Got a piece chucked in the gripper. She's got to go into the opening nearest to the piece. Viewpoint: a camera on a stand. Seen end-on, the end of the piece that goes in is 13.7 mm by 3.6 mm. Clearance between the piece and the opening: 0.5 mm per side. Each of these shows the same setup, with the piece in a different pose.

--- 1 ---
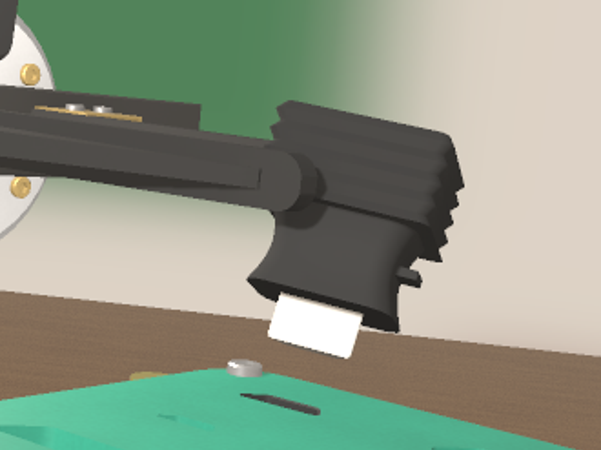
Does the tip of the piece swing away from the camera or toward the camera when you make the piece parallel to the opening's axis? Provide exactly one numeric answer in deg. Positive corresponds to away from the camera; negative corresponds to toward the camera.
18.8

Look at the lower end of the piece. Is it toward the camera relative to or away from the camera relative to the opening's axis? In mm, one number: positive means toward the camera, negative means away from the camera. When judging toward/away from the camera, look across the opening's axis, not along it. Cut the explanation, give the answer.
2.9

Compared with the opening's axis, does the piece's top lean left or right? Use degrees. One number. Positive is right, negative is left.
10.9

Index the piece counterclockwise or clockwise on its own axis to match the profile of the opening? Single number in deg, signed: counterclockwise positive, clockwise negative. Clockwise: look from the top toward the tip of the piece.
-19.3

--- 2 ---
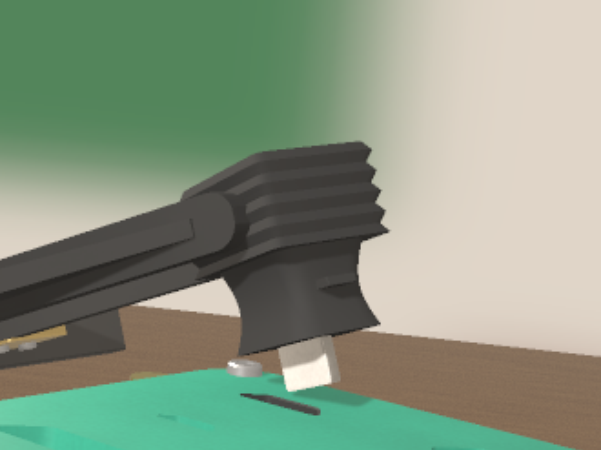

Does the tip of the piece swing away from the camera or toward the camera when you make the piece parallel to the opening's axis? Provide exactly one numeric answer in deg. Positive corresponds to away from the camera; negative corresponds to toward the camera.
11.7

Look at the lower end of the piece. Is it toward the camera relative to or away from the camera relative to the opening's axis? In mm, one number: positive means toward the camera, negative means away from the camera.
-0.8

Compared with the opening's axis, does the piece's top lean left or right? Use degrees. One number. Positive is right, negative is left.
-18.4

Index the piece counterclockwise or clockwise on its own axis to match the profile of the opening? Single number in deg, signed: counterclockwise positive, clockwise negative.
23.2

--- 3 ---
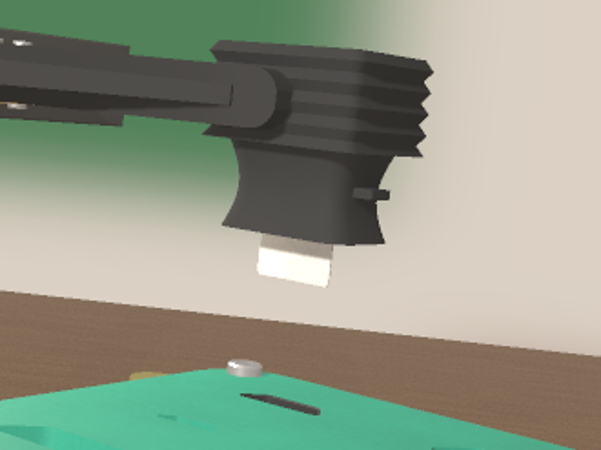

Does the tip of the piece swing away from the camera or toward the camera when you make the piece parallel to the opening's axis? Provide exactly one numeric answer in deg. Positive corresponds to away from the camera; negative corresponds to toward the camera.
0.0

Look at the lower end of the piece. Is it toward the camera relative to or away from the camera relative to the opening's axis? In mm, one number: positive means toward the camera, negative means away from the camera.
0.0

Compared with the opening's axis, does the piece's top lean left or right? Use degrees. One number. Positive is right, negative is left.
0.0

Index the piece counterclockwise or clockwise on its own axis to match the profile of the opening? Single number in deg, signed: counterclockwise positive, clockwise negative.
0.0

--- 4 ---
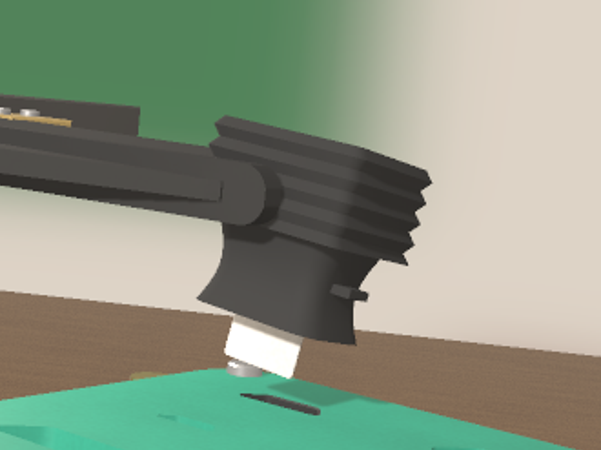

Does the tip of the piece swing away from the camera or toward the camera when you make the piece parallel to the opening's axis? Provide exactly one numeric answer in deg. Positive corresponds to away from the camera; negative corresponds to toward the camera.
4.0

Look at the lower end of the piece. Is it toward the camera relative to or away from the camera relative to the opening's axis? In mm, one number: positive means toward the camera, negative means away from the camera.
4.7

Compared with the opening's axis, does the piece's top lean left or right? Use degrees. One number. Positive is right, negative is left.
9.5

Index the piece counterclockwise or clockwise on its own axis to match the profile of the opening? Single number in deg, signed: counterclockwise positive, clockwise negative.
1.8

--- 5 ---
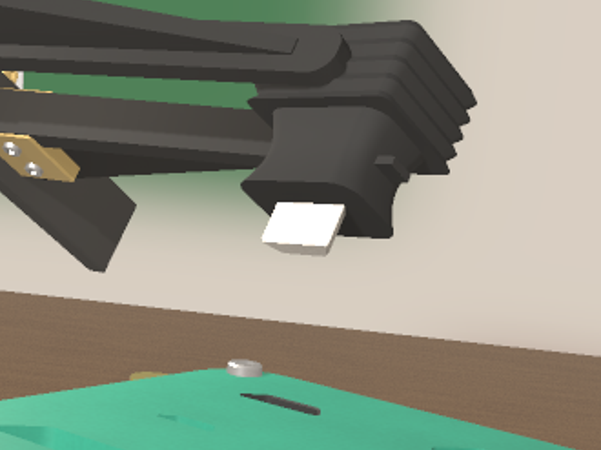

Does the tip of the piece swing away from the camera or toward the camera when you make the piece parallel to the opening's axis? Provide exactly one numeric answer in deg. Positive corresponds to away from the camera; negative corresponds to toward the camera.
27.6

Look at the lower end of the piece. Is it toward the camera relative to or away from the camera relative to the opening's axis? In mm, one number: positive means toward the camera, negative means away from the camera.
1.8

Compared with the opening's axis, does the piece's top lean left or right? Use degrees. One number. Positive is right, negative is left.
15.9

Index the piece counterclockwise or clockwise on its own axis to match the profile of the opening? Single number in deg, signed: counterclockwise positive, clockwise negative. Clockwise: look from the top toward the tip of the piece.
7.2

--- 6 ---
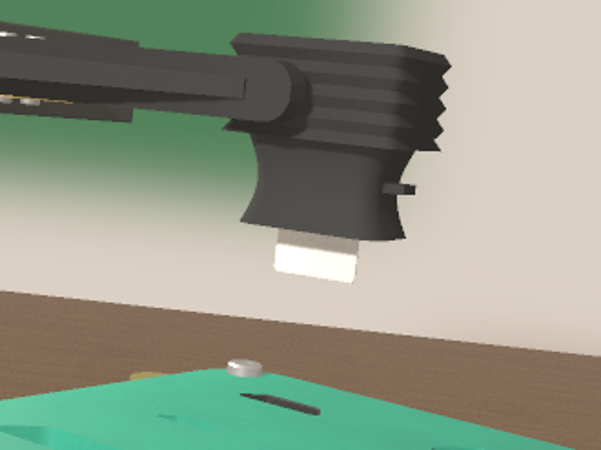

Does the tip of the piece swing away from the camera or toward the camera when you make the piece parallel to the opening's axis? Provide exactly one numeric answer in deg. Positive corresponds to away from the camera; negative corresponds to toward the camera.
0.0

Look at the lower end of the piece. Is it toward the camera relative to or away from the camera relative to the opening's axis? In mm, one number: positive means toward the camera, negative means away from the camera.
1.9

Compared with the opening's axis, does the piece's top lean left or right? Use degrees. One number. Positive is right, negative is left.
0.0

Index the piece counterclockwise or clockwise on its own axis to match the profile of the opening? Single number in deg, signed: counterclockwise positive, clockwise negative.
-10.5

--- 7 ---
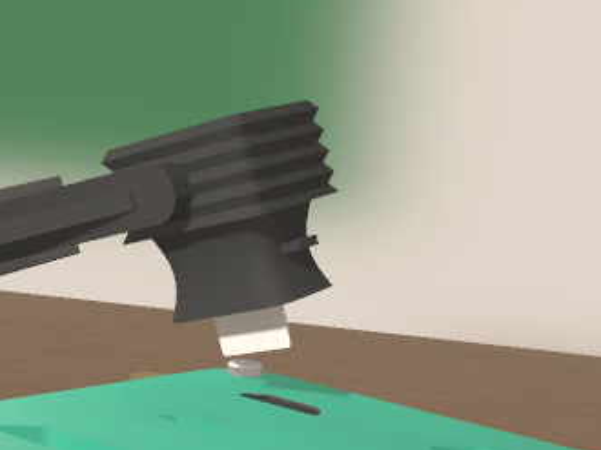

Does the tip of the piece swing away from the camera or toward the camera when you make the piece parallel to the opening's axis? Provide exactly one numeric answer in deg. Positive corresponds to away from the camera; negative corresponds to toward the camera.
2.1

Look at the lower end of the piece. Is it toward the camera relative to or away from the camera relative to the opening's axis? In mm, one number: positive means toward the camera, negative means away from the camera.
2.7

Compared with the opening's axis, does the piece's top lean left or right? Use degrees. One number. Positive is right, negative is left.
-20.0

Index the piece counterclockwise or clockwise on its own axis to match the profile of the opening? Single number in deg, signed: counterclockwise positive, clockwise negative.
0.0
